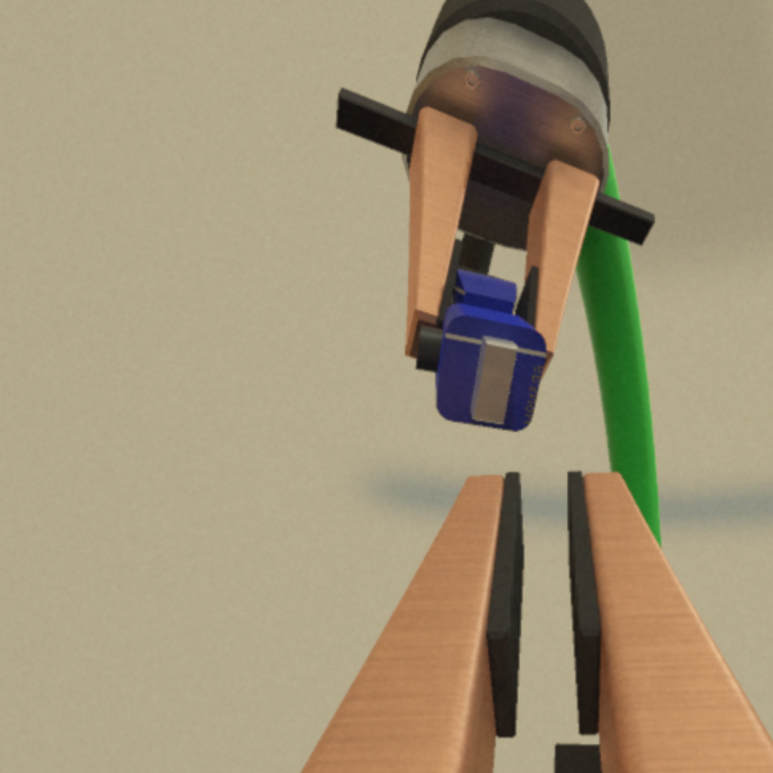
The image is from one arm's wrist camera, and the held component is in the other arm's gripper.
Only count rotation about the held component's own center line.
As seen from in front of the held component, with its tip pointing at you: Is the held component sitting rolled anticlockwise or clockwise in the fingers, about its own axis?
anticlockwise
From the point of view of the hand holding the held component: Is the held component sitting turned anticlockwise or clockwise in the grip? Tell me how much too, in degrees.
6° clockwise
